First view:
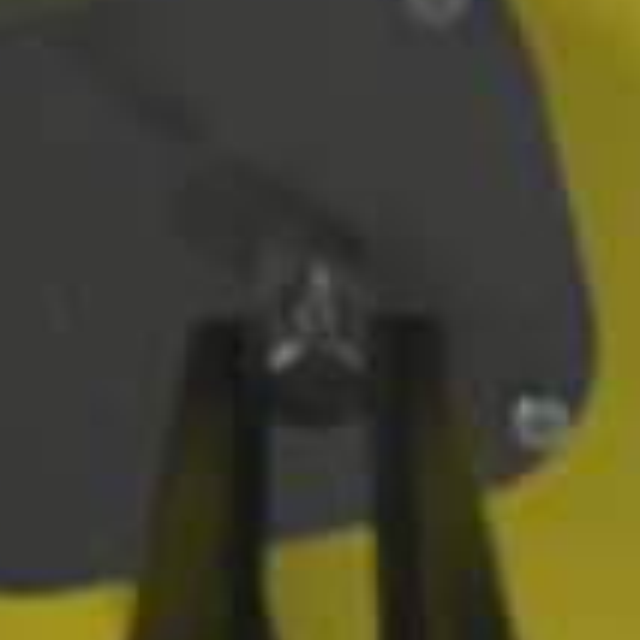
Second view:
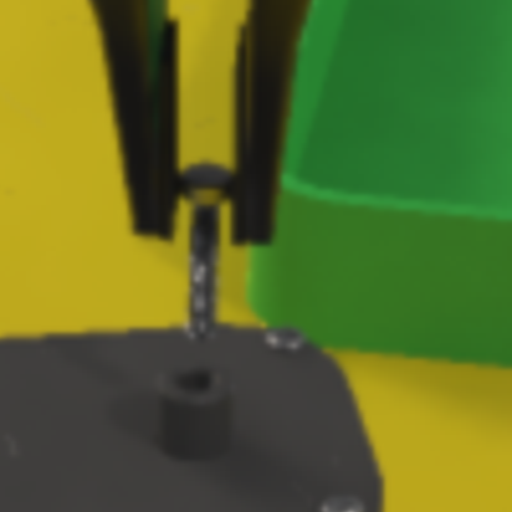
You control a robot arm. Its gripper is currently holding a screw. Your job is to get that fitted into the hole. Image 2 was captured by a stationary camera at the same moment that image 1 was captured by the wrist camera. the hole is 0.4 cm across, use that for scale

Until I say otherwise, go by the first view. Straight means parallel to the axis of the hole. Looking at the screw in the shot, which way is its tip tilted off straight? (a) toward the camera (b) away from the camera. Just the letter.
b

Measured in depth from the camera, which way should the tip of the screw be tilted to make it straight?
Toward the camera

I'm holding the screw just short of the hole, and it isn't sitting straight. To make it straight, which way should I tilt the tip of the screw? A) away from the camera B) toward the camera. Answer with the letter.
B

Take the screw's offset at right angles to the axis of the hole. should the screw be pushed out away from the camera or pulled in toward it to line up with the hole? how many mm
pushed out away from the camera, 2.8 mm
